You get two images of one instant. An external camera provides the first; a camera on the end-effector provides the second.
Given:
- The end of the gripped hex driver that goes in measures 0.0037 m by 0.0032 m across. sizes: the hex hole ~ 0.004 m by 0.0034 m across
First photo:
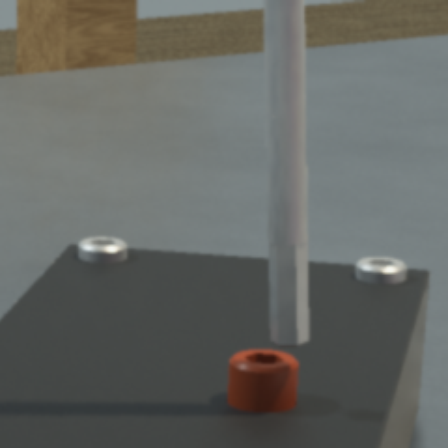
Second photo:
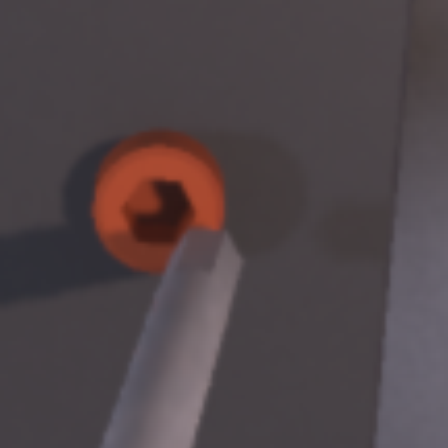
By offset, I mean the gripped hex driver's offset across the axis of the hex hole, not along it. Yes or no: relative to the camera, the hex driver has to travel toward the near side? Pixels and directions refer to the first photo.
No

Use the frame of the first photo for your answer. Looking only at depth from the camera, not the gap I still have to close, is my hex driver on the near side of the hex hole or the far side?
It's on the near side.

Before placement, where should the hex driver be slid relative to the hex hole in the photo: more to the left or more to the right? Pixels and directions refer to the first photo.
It should be slid more to the left.

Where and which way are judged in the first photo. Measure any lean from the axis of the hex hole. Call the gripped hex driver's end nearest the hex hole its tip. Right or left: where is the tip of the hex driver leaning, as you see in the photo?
right
